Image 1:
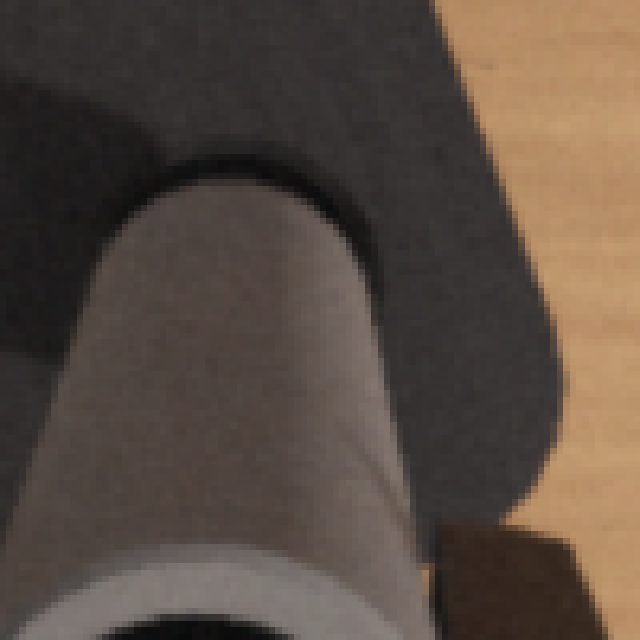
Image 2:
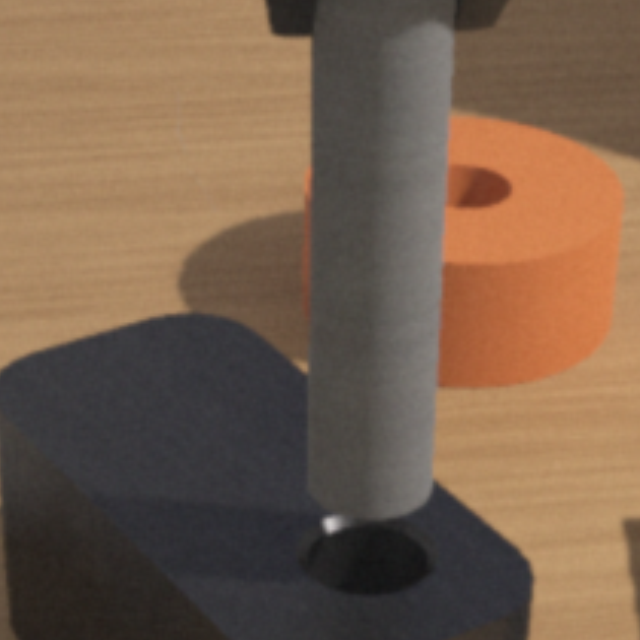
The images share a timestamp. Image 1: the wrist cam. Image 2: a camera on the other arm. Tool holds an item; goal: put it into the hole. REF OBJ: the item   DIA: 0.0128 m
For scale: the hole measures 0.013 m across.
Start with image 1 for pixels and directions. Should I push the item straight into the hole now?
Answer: Yes. It's lined up and straight, so guide it straight in.
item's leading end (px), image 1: [228, 319]
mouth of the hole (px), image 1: [229, 288]
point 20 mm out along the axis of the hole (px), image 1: [226, 366]
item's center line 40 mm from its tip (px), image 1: [214, 541]
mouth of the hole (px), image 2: [367, 553]
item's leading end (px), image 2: [369, 483]
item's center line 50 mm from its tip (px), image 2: [383, 20]
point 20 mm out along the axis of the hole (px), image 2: [372, 389]
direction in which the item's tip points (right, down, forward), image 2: [-0.04, 0.78, 0.62]
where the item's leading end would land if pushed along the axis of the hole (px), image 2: [367, 553]
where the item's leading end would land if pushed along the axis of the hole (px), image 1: [229, 288]

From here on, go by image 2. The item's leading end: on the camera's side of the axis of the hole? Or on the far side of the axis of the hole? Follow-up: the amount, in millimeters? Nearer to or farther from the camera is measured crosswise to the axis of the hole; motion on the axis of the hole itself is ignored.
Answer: 0 mm
